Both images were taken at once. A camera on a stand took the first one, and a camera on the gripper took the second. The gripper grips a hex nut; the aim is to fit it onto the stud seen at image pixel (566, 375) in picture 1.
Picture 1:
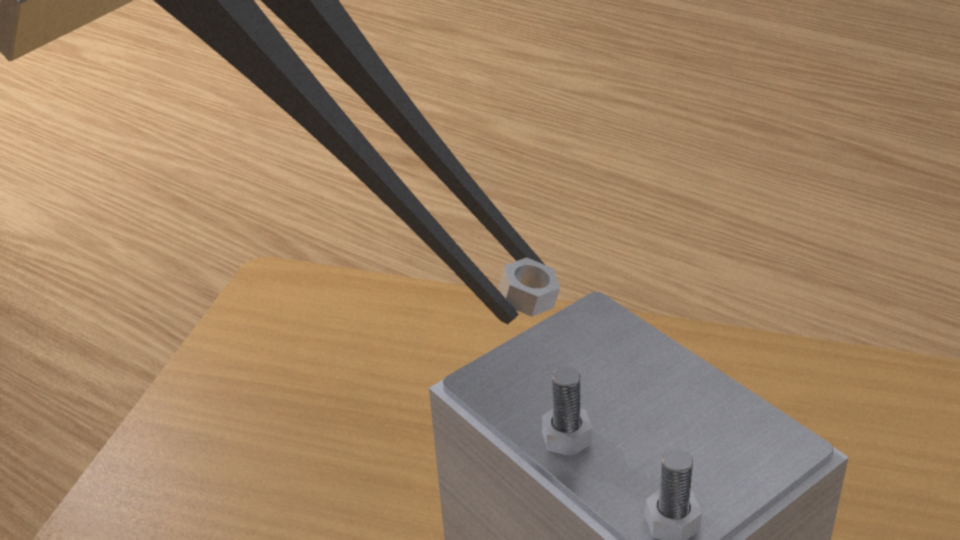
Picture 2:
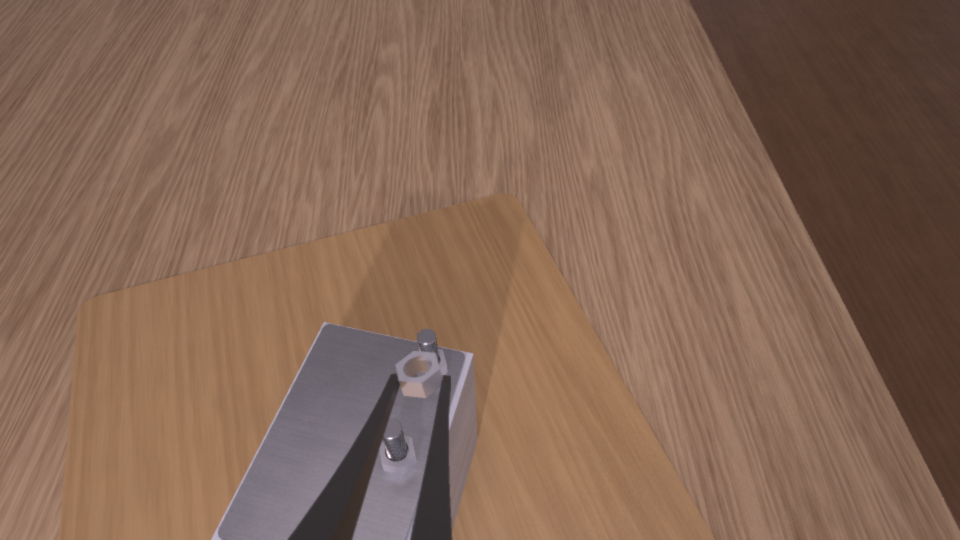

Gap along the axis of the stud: 36 mm

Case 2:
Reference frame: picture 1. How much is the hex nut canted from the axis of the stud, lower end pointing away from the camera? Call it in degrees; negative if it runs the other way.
0.4

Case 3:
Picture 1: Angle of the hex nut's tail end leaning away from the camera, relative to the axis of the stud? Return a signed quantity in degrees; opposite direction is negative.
-0.4
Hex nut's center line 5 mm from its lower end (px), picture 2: [418, 370]

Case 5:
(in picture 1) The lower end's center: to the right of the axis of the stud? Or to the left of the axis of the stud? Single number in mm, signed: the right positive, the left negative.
-10
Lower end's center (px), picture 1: [525, 297]
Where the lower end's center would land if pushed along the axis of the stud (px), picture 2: [430, 434]
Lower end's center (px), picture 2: [422, 381]

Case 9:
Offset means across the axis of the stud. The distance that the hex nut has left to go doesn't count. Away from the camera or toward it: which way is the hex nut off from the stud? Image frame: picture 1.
toward

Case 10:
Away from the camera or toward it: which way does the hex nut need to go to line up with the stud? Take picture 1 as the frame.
away
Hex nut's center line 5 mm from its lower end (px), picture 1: [530, 282]
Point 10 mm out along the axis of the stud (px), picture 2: [387, 415]

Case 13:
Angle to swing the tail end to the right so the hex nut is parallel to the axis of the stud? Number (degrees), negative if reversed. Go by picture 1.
-14.9

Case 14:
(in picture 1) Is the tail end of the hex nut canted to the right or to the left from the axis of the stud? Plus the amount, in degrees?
14.9 deg right
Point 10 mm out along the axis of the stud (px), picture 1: [566, 348]
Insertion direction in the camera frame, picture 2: [0.02, 0.65, 0.76]
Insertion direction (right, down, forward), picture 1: [0.05, 0.79, 0.61]
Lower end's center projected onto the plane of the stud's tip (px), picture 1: [529, 402]
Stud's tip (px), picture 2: [391, 428]
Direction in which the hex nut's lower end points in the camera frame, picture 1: [-0.21, 0.77, 0.61]
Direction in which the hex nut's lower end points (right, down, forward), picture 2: [0.16, 0.79, 0.59]
